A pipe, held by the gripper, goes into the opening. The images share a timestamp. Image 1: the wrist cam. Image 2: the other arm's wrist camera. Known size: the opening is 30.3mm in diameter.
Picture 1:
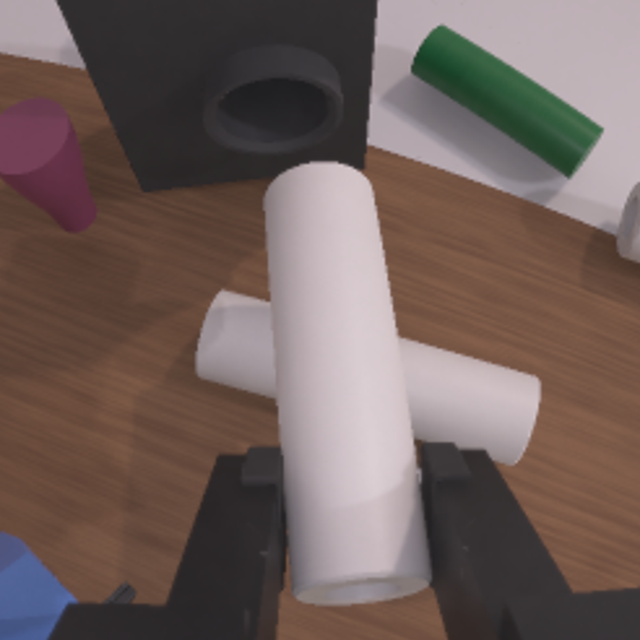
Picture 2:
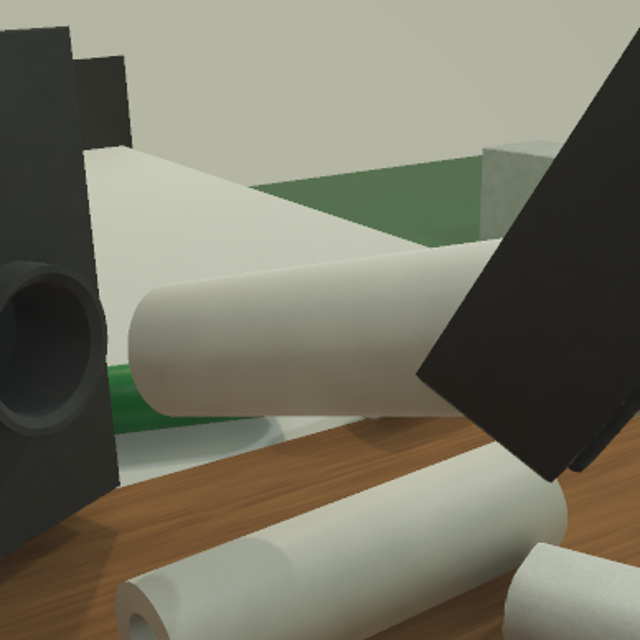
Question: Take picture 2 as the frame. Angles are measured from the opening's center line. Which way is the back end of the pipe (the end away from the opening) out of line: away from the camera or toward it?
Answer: Toward it
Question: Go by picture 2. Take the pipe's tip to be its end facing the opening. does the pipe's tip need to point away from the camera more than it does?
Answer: no
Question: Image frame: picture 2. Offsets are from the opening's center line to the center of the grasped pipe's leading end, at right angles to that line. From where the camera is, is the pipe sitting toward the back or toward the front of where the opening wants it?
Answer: back
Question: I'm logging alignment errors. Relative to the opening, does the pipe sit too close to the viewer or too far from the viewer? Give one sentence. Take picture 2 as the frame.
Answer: It sits too far from the viewer.
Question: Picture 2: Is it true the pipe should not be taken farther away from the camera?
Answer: Yes
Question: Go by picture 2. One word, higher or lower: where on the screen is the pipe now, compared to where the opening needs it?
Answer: higher
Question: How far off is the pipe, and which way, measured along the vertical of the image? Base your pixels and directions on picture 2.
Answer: 5.5 mm toward the top
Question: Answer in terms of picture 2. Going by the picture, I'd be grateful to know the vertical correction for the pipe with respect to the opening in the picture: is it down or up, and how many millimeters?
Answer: Down, 5.5 mm
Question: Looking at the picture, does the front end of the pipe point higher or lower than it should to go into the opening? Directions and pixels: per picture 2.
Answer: lower
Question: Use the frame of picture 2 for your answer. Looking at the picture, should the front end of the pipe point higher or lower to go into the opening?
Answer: higher
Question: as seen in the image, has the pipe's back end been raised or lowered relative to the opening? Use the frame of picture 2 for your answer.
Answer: it's been raised.
